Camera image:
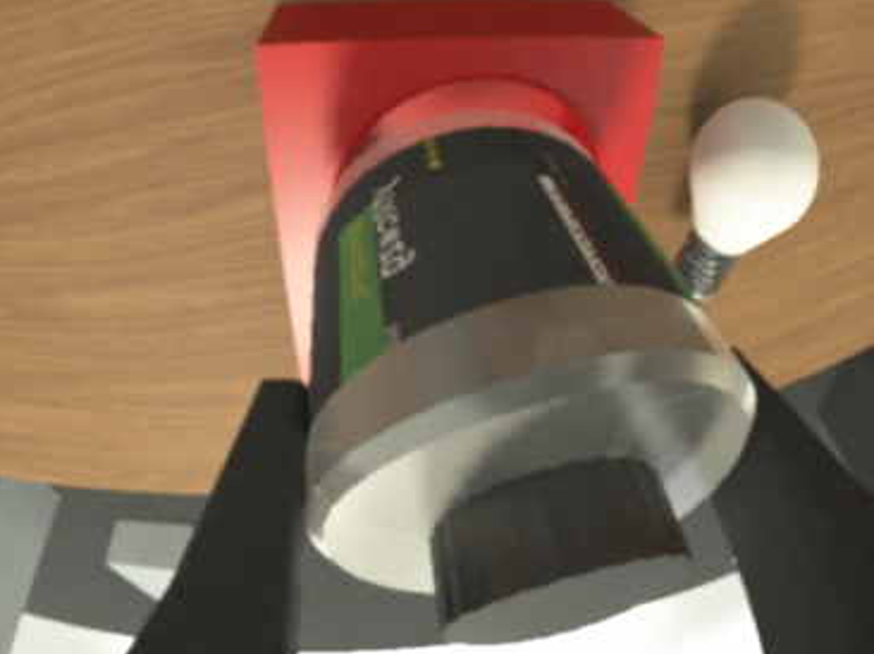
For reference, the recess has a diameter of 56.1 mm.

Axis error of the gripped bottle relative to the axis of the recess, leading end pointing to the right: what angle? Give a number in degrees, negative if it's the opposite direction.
-2.2

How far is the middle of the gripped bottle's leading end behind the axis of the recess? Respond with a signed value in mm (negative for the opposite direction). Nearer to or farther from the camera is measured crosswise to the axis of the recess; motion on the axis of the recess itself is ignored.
-3.7

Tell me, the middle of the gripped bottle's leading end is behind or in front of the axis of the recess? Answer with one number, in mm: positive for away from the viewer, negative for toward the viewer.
-3.7

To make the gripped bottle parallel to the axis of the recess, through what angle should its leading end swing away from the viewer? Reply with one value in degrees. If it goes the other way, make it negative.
-0.8

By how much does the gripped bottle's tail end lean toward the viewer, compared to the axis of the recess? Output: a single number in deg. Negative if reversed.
0.8

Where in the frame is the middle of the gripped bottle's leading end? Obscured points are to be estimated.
(465, 242)

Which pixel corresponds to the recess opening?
(476, 210)

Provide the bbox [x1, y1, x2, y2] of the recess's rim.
[339, 84, 603, 308]

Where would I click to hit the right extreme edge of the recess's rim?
(603, 171)

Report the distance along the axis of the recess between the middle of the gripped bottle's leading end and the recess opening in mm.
13.3 mm

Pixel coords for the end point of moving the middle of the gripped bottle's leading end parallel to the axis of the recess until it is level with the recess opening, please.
(454, 201)

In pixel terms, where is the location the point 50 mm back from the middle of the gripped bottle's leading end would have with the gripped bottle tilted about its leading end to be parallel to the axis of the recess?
(522, 489)

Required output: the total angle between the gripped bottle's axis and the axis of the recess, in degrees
2.3°
